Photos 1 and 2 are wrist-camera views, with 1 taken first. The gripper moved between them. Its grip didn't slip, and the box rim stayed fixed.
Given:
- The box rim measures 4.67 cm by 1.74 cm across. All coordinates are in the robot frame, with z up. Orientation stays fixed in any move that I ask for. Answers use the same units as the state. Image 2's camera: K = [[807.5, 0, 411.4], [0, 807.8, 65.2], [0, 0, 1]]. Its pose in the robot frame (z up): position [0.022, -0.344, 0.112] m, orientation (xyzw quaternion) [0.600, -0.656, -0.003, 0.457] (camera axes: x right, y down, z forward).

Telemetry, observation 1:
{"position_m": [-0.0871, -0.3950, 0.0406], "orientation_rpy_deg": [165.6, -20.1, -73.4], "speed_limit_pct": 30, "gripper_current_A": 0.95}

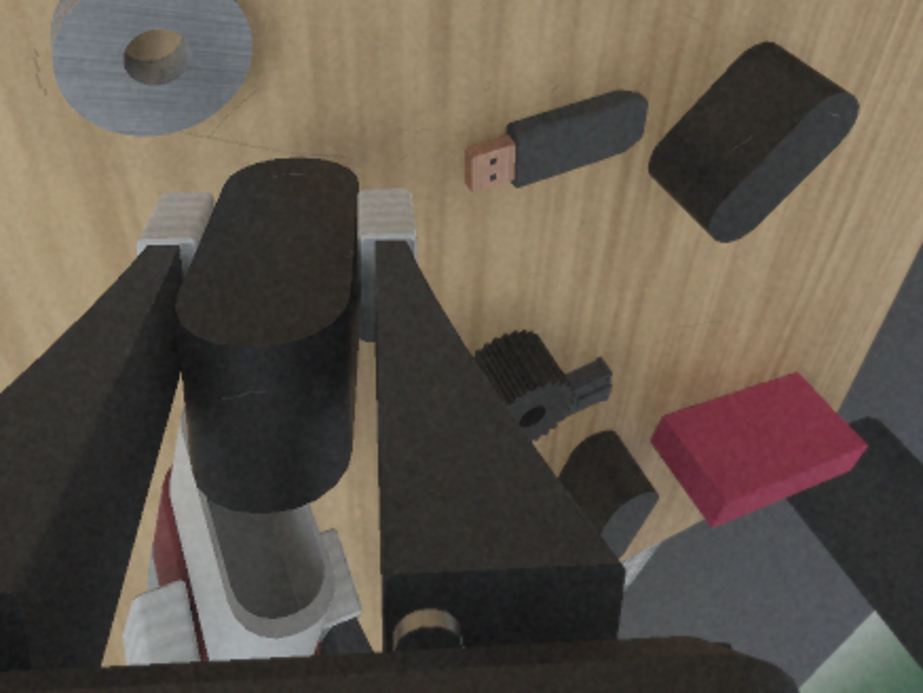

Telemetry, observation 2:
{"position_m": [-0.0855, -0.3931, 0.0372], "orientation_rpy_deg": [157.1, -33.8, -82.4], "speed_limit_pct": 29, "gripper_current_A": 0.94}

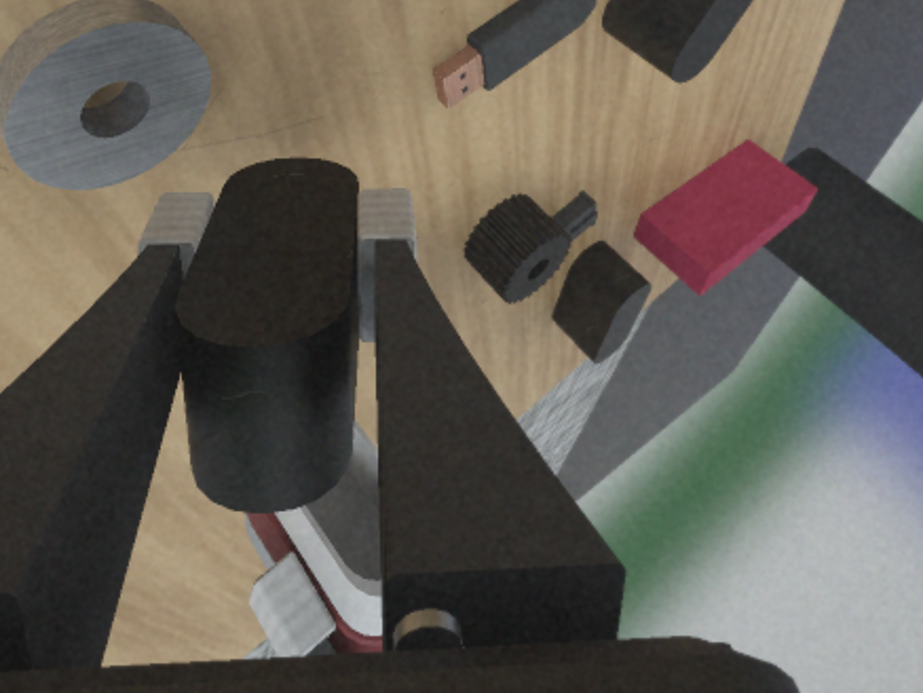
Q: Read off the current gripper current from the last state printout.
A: 0.94 A
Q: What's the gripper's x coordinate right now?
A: -0.0855 m
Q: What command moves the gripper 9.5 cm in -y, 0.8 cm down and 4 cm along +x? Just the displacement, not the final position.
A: [0.0400, -0.0950, -0.0080]
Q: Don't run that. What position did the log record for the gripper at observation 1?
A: [-0.0871, -0.3950, 0.0406]
